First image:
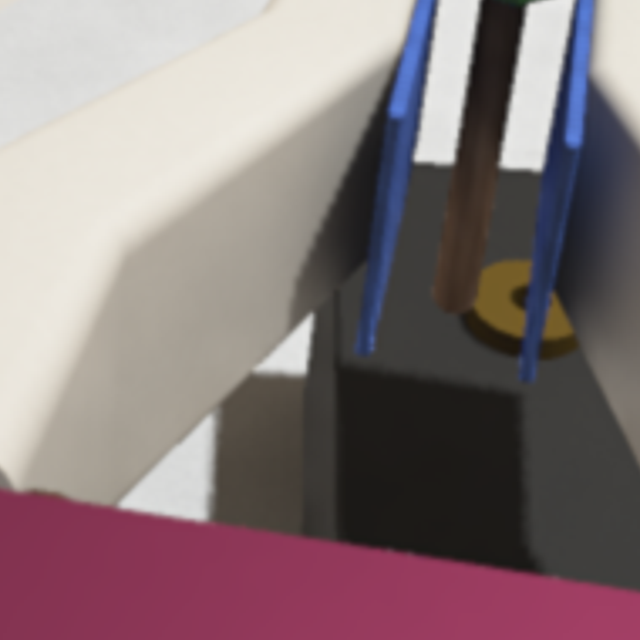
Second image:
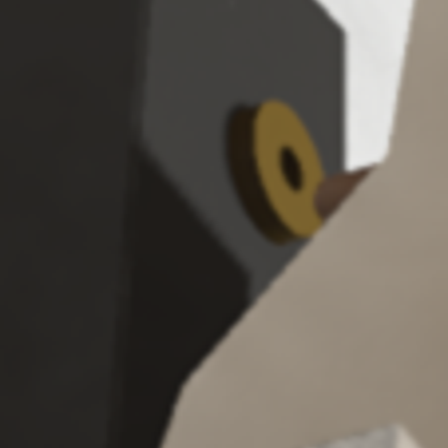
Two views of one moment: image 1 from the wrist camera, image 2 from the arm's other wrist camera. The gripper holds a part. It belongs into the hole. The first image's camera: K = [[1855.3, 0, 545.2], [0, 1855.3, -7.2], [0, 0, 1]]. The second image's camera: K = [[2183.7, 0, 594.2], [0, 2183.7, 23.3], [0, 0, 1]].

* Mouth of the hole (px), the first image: (531, 298)
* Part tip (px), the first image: (452, 308)
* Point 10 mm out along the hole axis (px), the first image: (546, 218)
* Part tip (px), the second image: (316, 206)
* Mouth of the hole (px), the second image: (291, 168)
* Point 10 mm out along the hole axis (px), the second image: (392, 136)
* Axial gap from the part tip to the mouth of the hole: 8.2 mm
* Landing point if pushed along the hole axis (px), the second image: (227, 234)
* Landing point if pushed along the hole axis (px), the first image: (441, 377)

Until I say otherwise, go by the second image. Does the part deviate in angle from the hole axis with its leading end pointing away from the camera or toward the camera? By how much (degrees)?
2° away

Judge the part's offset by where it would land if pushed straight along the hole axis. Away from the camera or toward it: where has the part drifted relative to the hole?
Toward it

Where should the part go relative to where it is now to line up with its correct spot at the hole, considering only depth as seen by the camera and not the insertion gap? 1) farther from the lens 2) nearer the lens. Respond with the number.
1

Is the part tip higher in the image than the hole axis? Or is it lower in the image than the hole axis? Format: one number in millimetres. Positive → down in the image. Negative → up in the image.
3.7

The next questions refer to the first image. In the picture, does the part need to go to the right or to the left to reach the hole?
It needs to go to the right.

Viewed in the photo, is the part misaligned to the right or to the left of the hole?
Left
